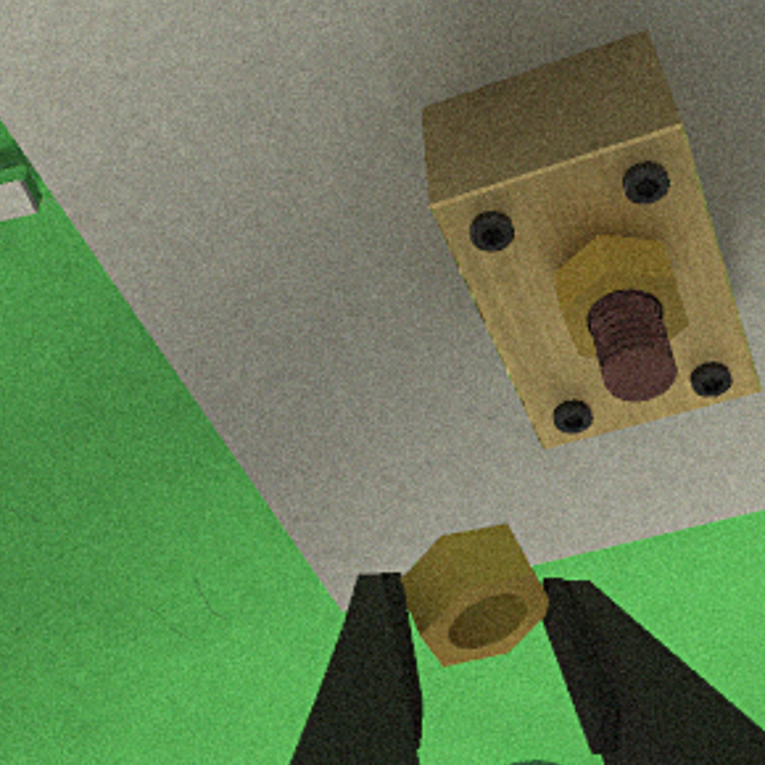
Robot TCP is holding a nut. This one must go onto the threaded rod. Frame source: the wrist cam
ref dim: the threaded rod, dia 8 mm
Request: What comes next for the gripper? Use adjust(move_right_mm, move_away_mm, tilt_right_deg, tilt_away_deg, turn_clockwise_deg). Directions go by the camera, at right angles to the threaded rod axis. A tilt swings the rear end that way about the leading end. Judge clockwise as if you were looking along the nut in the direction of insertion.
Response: adjust(21.4, -9.1, -18, -5, 0)

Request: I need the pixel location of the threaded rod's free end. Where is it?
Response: [640, 377]

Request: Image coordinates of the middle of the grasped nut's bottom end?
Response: [462, 568]

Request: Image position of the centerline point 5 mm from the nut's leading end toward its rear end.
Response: [481, 607]

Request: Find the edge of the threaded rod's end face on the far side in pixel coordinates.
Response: [642, 402]

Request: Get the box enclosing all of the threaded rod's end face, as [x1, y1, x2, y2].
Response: [604, 351, 676, 403]

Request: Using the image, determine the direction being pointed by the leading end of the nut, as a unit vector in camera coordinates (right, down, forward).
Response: [-0.31, -0.60, 0.74]

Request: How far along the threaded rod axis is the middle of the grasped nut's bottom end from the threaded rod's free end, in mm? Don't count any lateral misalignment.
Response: 14.8 mm

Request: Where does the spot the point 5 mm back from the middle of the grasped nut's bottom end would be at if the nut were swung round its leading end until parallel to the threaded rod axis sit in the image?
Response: [465, 608]

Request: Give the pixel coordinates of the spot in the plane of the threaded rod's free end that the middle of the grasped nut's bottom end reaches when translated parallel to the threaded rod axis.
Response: [453, 461]
